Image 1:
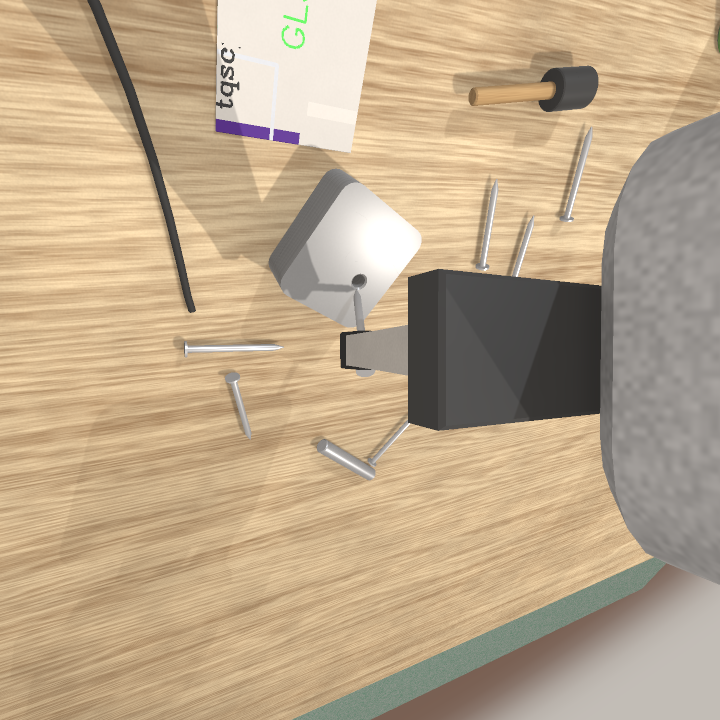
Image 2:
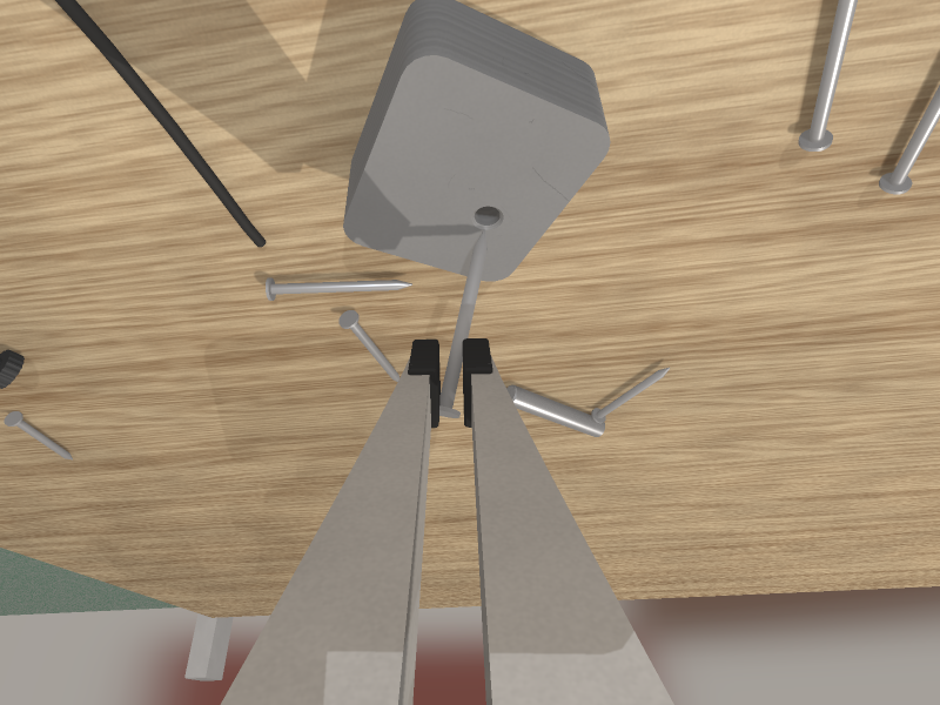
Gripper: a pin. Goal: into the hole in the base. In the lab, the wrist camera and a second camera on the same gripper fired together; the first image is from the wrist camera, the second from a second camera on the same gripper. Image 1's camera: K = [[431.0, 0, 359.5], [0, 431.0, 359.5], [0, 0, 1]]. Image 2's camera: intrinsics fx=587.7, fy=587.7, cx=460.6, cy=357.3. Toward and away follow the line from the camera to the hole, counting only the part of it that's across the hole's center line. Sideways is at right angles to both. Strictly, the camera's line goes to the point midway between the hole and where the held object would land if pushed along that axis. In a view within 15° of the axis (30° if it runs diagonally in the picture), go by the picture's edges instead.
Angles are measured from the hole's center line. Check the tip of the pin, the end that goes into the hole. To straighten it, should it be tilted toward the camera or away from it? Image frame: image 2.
Away from it

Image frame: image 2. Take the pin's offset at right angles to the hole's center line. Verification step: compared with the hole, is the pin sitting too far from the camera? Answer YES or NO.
YES

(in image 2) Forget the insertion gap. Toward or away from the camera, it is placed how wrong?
Too far away from the camera

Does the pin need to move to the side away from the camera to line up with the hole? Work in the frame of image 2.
No

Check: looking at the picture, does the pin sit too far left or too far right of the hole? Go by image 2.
Too far left

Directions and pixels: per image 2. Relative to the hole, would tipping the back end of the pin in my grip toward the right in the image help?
Yes
